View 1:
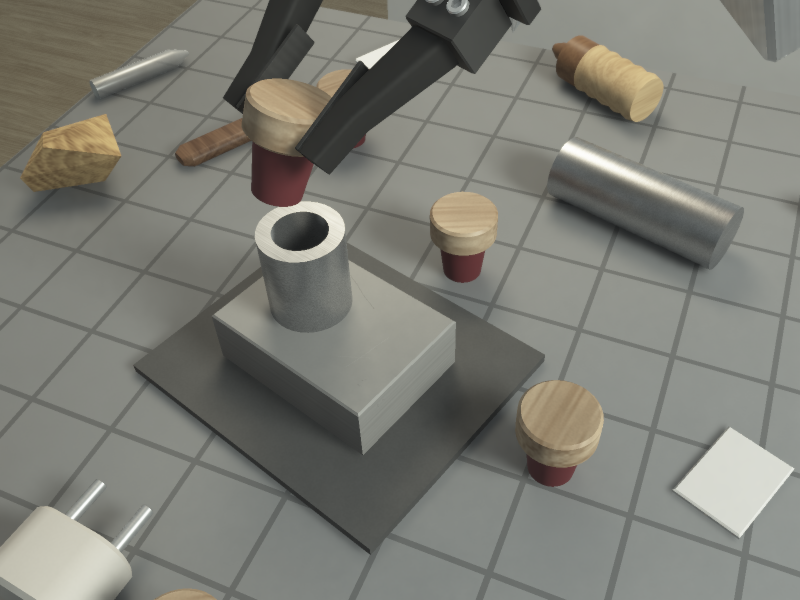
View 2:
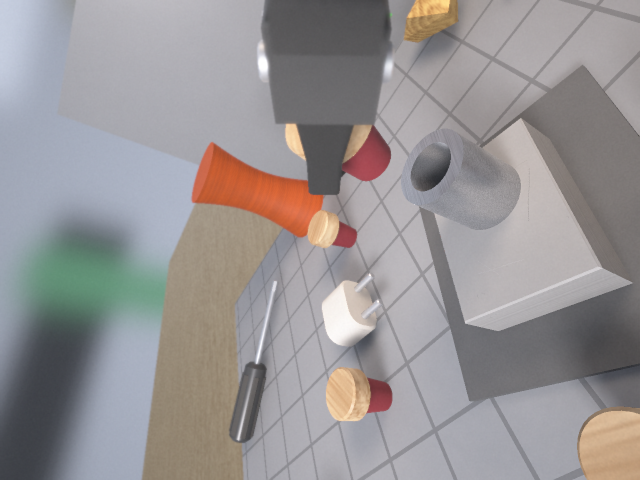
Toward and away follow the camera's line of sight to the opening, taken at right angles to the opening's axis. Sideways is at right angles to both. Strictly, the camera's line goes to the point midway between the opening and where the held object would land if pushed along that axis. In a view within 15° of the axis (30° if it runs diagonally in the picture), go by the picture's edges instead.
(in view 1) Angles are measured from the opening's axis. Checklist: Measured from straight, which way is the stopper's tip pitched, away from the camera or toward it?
The tip is pitched 6.5° toward the camera.
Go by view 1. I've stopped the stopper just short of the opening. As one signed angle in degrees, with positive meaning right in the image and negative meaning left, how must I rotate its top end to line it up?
-17.2°
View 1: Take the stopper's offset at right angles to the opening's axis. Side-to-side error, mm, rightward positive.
-5.0 mm
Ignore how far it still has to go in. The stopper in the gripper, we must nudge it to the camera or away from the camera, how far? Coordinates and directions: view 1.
Away from the camera, 5.8 mm.
